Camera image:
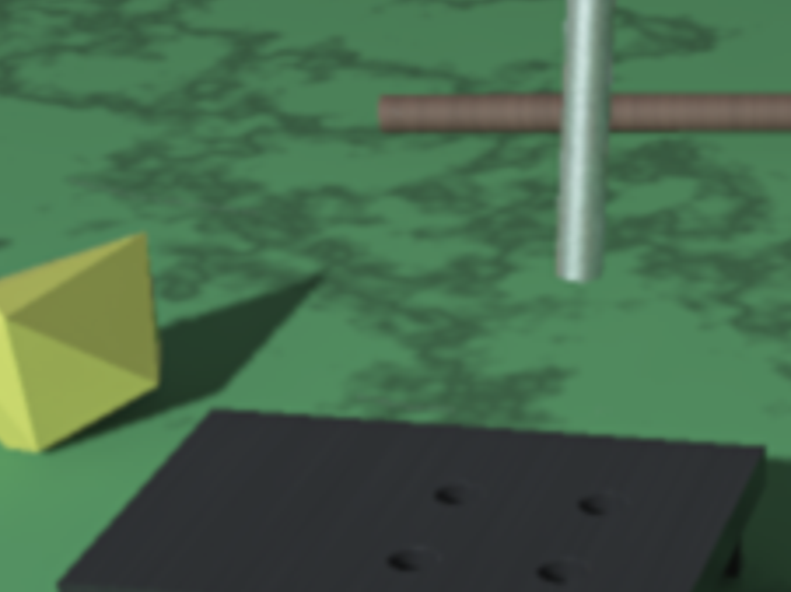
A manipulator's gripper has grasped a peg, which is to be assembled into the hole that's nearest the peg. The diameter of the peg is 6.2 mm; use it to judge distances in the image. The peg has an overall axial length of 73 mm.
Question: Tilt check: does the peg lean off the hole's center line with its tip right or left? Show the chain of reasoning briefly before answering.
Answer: Tip at [579, 273]
30 mm back along its center line: [589, 50]
If it were straight, that would be at [565, 52]
The difference has a component of 23.6 px right
At about 7.85 px/mm, that's 23.6 / 7.85 = 3.0 mm
Its upper end leans asin(3.0 / 30) = 6° that way, so its tip points left
So: Left

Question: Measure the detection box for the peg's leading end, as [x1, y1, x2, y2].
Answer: [556, 265, 602, 281]

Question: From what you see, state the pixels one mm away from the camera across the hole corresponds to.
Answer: 3.1

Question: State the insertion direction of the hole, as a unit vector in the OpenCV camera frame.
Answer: [0.01, 0.86, 0.51]

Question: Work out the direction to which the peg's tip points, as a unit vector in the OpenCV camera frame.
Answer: [-0.09, 0.88, 0.47]

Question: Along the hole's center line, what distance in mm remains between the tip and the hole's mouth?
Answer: 35.3 mm

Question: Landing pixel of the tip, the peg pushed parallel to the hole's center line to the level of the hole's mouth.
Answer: [594, 514]
